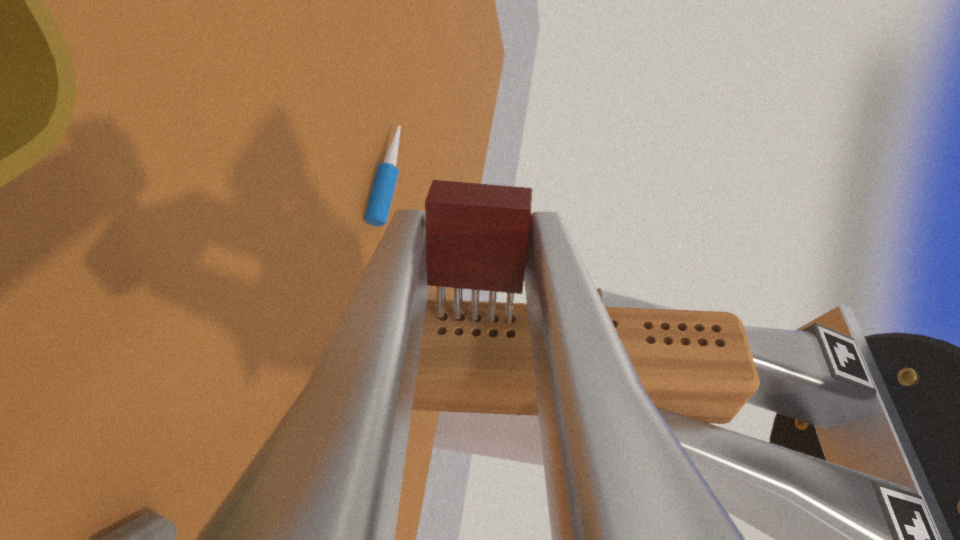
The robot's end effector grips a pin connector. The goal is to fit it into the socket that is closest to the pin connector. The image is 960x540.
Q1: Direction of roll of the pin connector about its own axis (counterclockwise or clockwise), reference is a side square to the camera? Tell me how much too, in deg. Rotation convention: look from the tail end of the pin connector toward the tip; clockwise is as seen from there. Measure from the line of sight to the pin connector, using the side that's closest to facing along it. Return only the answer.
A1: Clockwise, 4.4°

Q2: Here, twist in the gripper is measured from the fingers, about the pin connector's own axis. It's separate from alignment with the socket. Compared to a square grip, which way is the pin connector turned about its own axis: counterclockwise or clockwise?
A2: Clockwise

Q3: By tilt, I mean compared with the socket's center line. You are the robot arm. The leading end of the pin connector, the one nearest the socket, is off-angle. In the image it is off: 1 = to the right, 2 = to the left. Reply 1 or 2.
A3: 2

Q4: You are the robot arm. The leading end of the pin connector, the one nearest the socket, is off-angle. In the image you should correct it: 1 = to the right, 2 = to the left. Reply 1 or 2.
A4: 1

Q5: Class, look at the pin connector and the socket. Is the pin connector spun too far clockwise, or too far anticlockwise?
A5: clockwise

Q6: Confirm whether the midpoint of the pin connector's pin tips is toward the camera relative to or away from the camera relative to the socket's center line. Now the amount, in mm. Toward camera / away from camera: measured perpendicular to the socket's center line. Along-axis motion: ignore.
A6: Away, 2 mm

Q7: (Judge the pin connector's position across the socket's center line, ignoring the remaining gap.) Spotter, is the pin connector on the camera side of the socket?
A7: No

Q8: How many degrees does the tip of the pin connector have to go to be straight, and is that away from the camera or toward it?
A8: 15.5°, away from the camera

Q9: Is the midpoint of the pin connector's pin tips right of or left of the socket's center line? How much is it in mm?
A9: 0 mm

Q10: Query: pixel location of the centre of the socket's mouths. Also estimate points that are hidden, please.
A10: [476, 324]

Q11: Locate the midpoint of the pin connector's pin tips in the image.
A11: [474, 313]

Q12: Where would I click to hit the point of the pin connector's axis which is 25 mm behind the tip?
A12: [479, 206]

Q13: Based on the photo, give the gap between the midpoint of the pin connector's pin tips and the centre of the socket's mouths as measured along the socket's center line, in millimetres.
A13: 1 mm

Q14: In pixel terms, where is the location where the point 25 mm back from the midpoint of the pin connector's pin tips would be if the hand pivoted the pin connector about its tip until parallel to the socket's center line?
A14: [475, 230]

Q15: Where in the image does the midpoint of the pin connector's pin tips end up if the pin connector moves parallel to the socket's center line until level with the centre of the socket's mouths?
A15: [474, 315]

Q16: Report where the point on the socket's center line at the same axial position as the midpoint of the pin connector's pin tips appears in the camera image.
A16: [476, 322]
